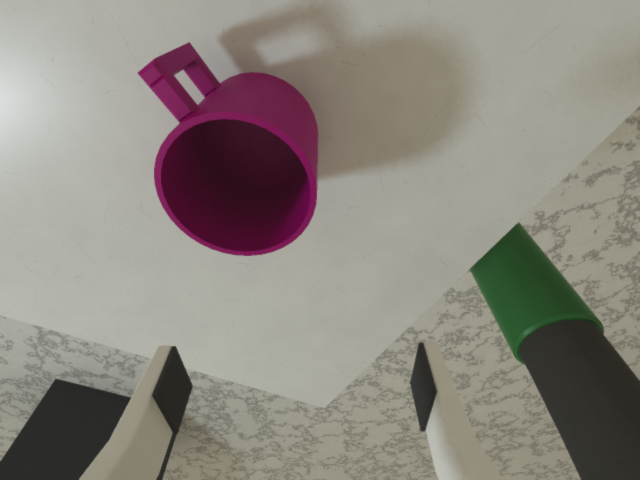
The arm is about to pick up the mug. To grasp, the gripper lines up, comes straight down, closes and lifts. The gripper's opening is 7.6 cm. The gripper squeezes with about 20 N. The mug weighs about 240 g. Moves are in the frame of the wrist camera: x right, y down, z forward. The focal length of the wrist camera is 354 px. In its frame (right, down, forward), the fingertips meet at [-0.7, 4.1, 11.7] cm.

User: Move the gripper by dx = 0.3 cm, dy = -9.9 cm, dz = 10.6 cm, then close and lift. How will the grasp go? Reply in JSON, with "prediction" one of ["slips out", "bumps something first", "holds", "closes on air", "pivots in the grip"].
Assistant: {"prediction": "holds"}

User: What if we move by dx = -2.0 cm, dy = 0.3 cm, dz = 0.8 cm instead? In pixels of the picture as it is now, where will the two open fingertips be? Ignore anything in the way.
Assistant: [136, 367] and [350, 364]

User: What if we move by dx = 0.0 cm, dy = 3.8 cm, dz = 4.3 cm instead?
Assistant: [220, 416] and [388, 414]

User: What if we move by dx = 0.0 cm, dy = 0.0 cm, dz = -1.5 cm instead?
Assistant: [165, 385] and [427, 381]

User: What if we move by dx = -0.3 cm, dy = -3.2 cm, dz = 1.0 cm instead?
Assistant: [188, 269] and [397, 265]

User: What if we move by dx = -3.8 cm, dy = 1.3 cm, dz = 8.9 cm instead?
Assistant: [177, 333] and [307, 331]

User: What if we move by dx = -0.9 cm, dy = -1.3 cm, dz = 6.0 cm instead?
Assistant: [212, 297] and [363, 294]

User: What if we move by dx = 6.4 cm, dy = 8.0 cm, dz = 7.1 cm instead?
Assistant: [355, 468] and [499, 467]
